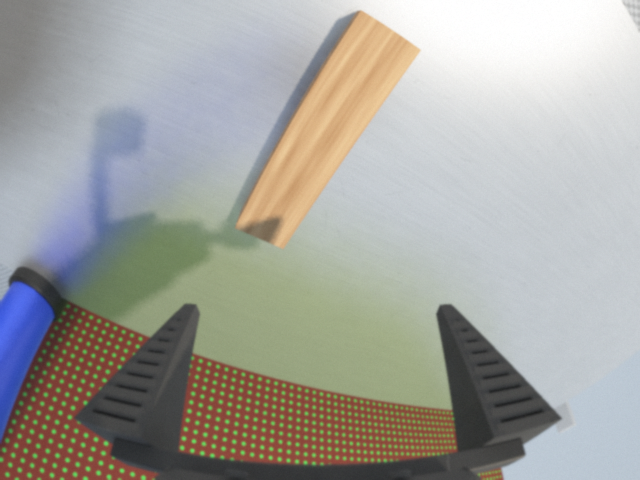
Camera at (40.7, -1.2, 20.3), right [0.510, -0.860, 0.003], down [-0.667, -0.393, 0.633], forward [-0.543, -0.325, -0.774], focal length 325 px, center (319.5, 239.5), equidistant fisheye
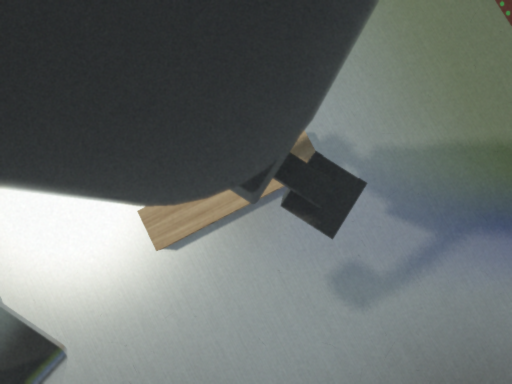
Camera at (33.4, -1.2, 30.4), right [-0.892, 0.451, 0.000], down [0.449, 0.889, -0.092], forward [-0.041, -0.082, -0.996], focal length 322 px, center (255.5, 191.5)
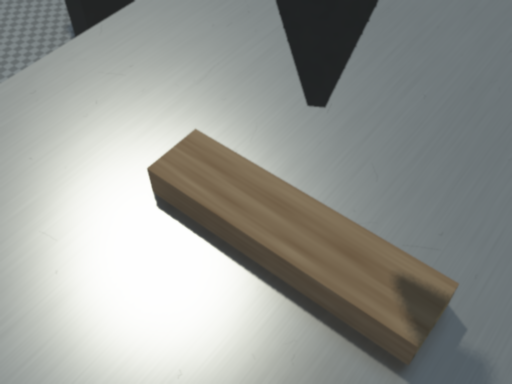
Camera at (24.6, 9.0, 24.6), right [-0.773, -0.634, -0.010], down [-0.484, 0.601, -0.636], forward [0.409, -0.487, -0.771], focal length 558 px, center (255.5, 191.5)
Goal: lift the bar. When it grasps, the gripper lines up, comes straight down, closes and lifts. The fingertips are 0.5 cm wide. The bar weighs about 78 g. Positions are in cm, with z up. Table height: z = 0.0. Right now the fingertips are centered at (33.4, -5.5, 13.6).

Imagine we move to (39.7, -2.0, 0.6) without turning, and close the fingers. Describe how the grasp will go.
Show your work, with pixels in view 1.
Open fingertips: (249, 41) and (392, 42)
Their height above the table: 0.6 cm
Way in: a finger hits the bar at (397, 49).
Answer: A finger hits the bar on the way in.

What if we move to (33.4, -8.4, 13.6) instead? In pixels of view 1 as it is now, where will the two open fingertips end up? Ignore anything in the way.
(272, 335) and (484, 328)

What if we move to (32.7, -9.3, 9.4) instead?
(291, 274) and (456, 272)

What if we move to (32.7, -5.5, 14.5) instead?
(187, 338) and (428, 340)

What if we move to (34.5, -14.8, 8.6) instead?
(400, 279) and (527, 274)

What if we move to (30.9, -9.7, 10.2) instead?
(281, 310) and (442, 307)

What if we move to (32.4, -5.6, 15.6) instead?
(181, 371) and (432, 373)

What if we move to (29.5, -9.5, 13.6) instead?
(261, 380) and (436, 376)

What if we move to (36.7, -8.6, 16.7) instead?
(327, 377) and (587, 345)
